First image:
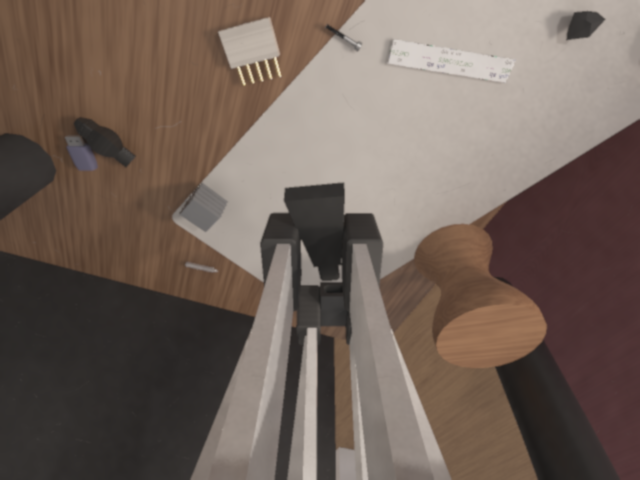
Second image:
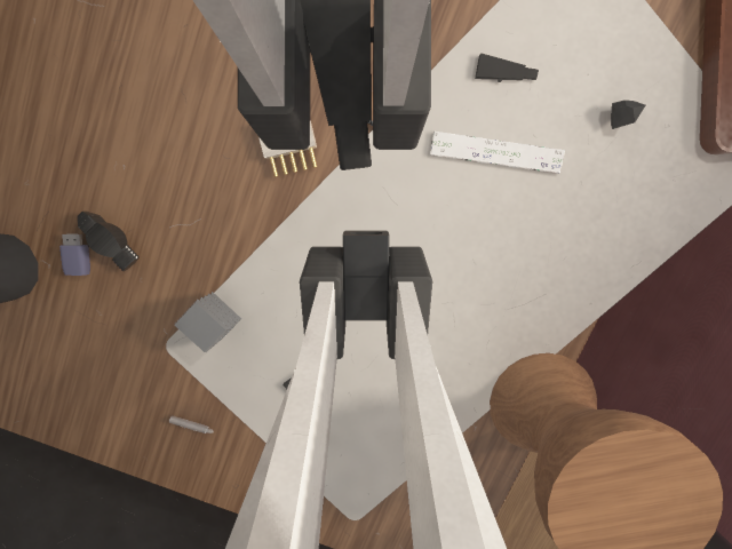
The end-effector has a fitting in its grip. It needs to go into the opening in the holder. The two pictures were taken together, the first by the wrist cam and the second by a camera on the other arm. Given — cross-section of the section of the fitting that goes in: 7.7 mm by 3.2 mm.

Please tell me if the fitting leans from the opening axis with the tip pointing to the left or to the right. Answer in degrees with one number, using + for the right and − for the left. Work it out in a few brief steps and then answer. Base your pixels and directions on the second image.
Tip at (356, 167)
30 mm back along its center line: (337, 21)
If it were straight, that would be at (355, 25)
The difference has a component of 16.8 px to the left
At about 4.68 px/mm, that's 16.8 / 4.68 = 3.6 mm
Its rear end leans asin(3.6 / 30) = 7° that way, so its tip points to the right
Answer: 7
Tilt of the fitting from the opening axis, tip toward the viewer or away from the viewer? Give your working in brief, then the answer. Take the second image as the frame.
If it were straight, the fitting would be seen about 90° from end-on
It's seen about 82° from end-on
Its rear end leans 90 - 82 = 8° toward the viewer, so its tip points away from the viewer
Answer: away
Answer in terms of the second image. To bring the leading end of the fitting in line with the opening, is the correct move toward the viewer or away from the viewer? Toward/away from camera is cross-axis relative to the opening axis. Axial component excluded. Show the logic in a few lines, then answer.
The second image: tip at (356, 167), opening at (365, 232)
The first image: tip at (330, 277), opening at (334, 288)
Let g be the gap along the axis, d the offset away from the second image's camera, and s the offset to the right in the second image
s ≈ -2.5 mm
In the second image it looks 15.5 mm out along the axis: 0.99 g + 0.16 d = 15.5
In the first image it looks 4.3 mm out along the axis: 0.61 g + 0.79 d + 0.06 s = 4.3
Solving: g = 16.8 mm, d = -7.4 mm
Answer: away
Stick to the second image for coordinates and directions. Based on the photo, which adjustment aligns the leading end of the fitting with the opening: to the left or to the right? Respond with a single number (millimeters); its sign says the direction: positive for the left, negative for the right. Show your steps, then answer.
Tip at (356, 167), opening at (365, 232)
Gap along the axis ≈ 16.9 mm
Pushed straight in, it lands at (356, 237)
Its miss has a component of 9.4 px to the left
Scale that way ≈ 3.84 px/mm
Offset = 9.4 / 3.84 = 2.4 mm
Answer: -2.4
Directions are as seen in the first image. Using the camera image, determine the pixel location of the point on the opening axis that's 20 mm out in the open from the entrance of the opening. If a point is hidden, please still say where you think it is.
(335, 257)
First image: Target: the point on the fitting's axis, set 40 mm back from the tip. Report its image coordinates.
(316, 204)
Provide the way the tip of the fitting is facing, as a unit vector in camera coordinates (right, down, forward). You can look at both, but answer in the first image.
[0.12, 0.61, 0.79]
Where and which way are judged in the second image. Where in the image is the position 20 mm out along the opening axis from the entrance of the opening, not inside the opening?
(365, 155)
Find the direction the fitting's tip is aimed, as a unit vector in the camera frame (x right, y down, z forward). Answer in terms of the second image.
[0.12, 0.91, 0.40]
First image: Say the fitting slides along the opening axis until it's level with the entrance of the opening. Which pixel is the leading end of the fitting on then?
(329, 303)
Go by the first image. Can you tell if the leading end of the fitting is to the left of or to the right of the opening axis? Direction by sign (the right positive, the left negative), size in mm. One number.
-1.9
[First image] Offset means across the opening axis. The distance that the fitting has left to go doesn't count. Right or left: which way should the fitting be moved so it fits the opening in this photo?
right
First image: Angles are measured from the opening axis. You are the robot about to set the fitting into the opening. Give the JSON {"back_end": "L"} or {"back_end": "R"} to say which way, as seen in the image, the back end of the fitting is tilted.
{"back_end": "L"}
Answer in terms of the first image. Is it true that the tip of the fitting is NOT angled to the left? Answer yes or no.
yes
